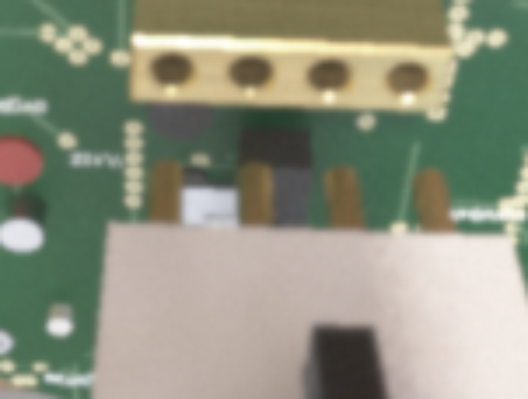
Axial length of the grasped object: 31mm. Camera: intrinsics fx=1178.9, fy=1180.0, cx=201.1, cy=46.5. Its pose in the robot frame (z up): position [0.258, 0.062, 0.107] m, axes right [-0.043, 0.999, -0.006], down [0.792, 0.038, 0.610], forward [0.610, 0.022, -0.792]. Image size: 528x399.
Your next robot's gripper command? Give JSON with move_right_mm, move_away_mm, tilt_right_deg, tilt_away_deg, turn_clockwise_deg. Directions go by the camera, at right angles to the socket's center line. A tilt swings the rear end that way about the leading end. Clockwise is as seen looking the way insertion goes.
{"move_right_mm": 0.1, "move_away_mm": 0.0, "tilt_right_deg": 0, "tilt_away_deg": 0, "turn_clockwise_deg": 0}

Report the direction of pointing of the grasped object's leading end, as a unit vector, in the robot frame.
[0.00, 0.00, -1.00]

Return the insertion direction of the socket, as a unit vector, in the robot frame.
[0.00, 0.00, -1.00]

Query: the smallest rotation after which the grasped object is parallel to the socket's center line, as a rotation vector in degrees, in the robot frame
[0, 0, 0]

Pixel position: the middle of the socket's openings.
[290, 77]

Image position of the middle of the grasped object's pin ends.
[297, 177]

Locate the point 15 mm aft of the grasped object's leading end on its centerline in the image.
[308, 305]

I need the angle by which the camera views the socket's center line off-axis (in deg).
39°

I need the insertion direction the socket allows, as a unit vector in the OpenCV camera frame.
[0.01, -0.61, 0.79]

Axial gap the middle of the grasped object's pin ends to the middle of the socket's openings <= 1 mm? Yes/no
No

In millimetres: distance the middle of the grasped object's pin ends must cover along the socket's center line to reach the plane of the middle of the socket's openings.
14.4 mm

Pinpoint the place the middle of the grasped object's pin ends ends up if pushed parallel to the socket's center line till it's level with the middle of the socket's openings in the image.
[289, 77]
